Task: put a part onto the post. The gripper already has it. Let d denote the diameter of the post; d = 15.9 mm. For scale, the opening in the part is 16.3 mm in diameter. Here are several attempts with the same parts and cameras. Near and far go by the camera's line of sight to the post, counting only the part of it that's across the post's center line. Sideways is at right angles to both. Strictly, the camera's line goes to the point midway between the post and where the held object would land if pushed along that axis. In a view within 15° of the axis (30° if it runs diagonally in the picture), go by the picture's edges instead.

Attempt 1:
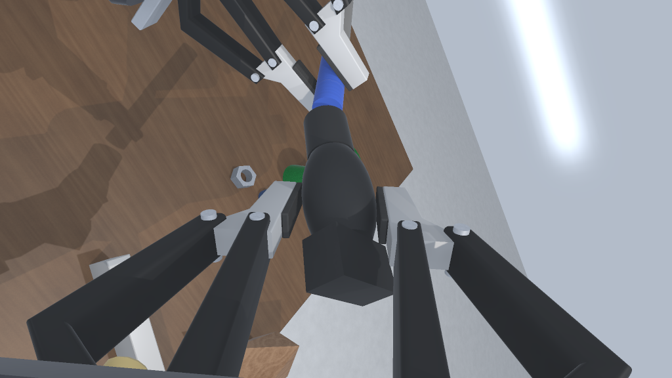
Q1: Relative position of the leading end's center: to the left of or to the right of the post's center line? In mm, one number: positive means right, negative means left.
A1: 0.0
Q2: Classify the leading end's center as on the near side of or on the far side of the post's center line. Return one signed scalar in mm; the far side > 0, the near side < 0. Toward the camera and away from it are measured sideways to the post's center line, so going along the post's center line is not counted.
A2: -0.2

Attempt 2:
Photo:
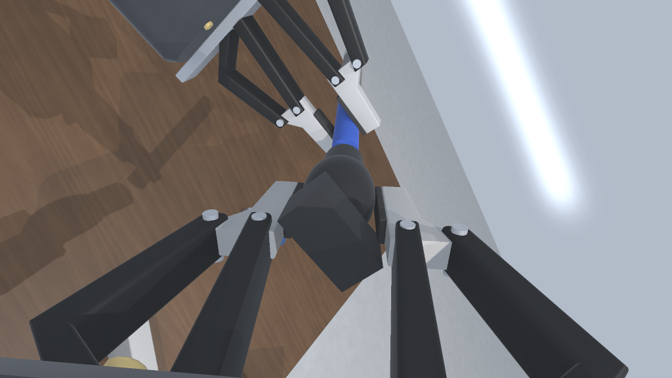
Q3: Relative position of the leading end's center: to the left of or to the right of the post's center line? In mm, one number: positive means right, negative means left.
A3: -0.1
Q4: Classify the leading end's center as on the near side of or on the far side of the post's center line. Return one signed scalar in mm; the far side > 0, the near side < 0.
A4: -1.6

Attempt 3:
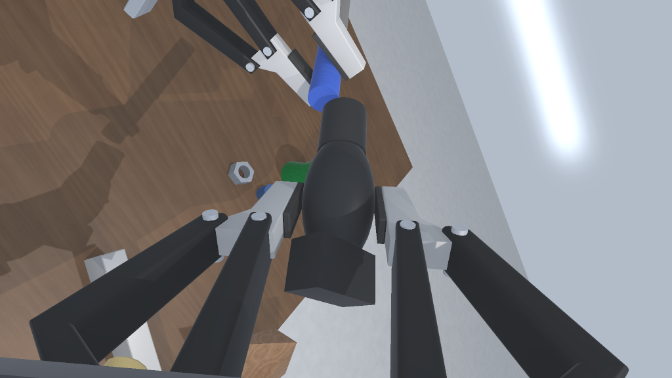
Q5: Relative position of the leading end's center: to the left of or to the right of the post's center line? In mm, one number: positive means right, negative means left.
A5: +11.4
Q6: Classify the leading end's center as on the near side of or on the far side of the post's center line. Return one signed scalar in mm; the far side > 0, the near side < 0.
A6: -2.1

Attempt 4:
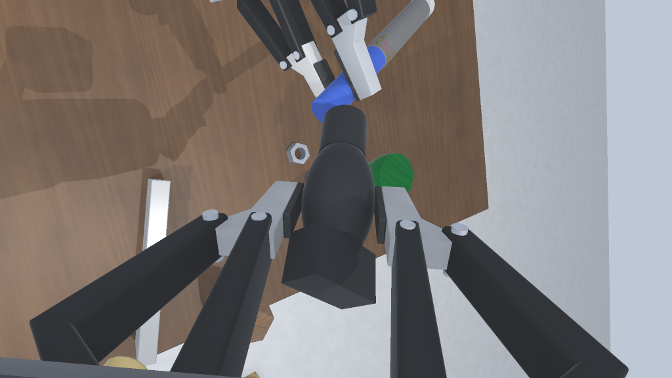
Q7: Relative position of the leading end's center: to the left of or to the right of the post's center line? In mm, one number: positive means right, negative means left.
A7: +11.5
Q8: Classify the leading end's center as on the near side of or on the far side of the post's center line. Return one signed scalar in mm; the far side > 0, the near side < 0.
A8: -11.9

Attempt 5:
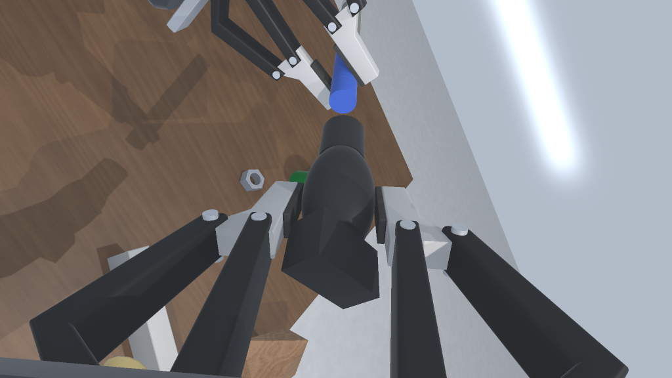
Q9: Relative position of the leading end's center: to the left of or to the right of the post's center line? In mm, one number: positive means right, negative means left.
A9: +1.9
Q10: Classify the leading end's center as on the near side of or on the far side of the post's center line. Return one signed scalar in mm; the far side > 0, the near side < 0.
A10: -0.3
